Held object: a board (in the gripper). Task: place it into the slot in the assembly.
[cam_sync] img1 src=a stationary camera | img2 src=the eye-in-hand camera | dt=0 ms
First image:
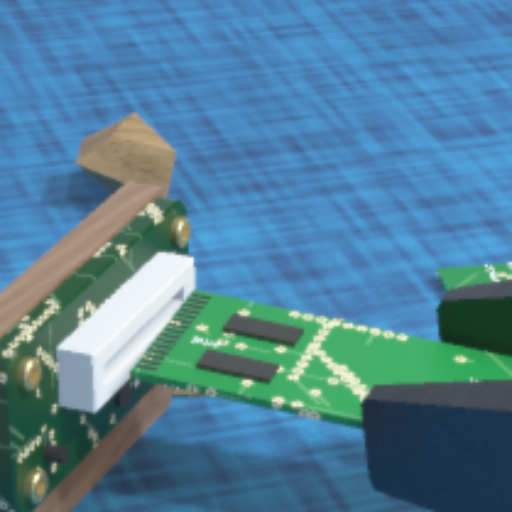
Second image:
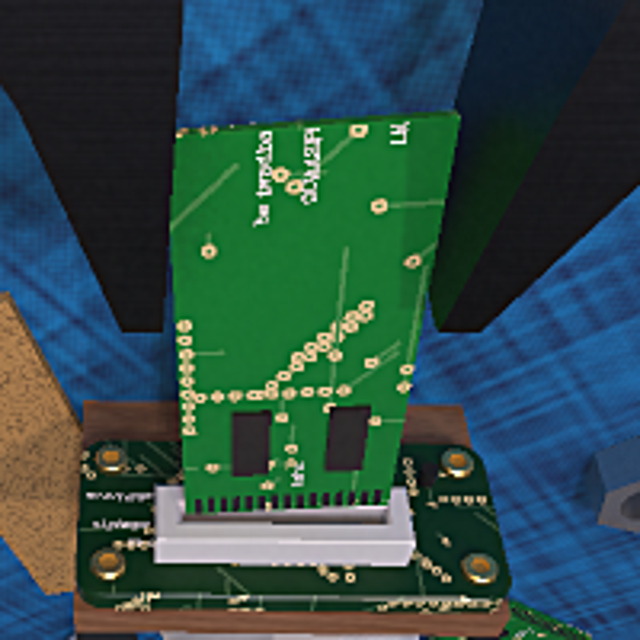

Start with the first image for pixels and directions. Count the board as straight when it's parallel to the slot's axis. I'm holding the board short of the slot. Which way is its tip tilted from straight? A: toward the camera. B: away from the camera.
A

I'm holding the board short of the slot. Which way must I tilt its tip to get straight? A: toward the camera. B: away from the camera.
B

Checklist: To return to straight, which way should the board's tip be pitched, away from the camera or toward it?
The tip should be pitched 6° away from the camera.

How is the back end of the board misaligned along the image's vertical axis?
Tilted down

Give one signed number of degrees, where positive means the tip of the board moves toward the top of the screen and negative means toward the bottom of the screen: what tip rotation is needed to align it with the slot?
-2

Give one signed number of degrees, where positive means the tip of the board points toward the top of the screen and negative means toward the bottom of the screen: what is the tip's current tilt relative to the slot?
2
